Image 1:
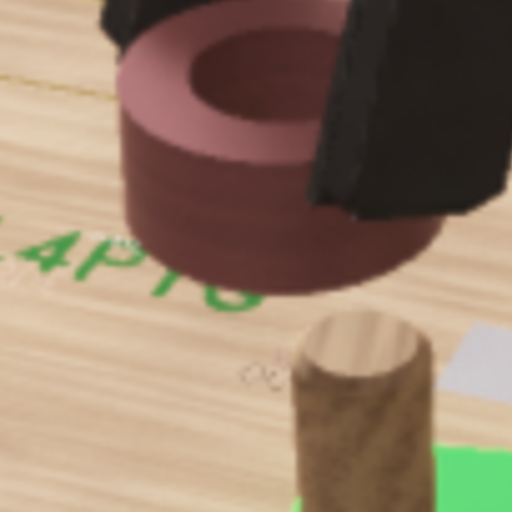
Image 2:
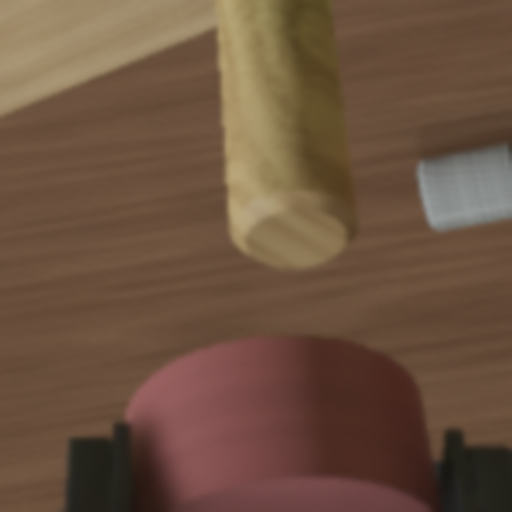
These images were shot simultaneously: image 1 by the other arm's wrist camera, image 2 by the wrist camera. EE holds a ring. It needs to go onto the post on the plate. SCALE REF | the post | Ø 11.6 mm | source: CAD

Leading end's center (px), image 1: (286, 204)
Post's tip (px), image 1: (360, 341)
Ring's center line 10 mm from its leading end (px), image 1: (283, 95)
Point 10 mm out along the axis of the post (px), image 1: (356, 238)
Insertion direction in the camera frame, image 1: [0.04, 0.87, 0.49]
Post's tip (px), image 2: (295, 239)
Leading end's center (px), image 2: (273, 412)
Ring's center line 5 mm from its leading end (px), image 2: (279, 470)
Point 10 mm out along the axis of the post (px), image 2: (305, 343)
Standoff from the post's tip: 13.6 mm
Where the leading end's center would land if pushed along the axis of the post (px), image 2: (263, 268)
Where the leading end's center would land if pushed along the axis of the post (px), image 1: (294, 347)
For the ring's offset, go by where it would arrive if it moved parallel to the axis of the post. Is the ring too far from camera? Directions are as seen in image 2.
Yes
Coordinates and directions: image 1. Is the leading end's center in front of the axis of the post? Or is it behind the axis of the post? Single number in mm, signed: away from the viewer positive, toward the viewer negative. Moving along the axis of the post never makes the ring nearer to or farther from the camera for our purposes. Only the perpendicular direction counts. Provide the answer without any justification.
-0.4
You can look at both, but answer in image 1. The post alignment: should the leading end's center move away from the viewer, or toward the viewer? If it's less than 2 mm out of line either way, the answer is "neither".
neither
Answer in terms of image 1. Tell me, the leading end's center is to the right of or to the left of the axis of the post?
Left
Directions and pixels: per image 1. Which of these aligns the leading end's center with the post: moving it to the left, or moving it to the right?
Right
